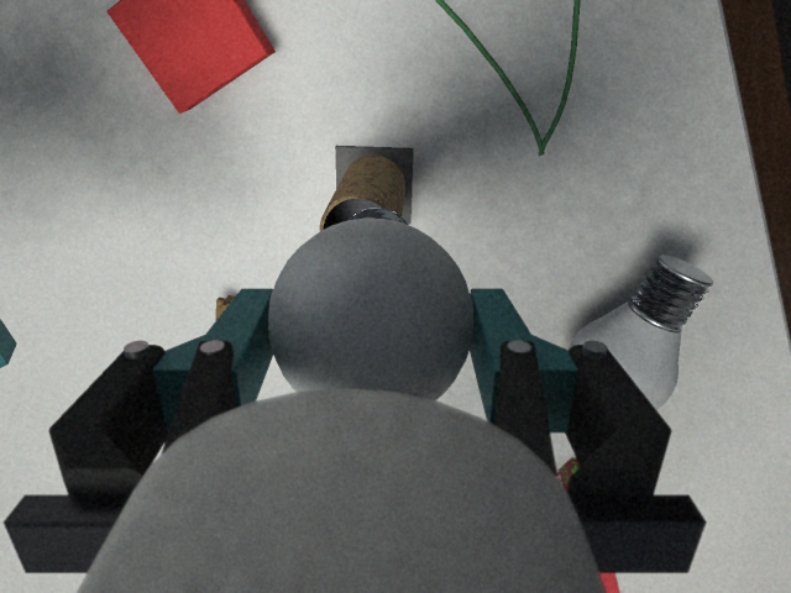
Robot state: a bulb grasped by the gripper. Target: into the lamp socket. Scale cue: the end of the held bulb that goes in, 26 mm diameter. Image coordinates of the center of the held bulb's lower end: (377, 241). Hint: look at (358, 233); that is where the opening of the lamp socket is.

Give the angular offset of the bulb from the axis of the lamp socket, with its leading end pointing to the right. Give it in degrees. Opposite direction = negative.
-3
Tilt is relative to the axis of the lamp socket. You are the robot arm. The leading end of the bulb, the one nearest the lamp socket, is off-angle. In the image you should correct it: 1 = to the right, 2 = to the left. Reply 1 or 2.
1
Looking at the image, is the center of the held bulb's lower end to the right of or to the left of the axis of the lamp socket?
Right
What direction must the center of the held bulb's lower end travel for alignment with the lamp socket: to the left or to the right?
Left
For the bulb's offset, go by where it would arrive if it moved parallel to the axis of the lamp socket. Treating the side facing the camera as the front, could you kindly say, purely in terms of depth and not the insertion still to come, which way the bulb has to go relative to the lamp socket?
Toward the back
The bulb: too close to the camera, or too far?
Too close
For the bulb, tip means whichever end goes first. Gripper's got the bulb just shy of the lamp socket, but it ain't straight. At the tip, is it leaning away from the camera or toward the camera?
Away
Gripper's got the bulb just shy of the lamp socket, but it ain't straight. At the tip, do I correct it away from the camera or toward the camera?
Toward
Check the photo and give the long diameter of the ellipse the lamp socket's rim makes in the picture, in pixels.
72 px
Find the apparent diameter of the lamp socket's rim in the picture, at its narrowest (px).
66 px
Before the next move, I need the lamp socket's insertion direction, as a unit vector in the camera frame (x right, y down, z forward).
[0.06, -0.47, 0.88]
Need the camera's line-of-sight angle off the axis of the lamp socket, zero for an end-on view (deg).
23°
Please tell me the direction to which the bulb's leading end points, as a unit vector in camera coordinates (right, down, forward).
[0.00, -0.44, 0.90]
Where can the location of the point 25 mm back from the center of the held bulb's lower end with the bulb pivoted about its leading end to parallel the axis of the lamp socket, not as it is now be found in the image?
(369, 272)
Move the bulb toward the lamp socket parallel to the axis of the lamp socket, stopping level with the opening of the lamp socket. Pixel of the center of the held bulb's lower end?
(380, 227)
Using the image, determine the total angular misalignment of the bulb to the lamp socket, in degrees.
4°
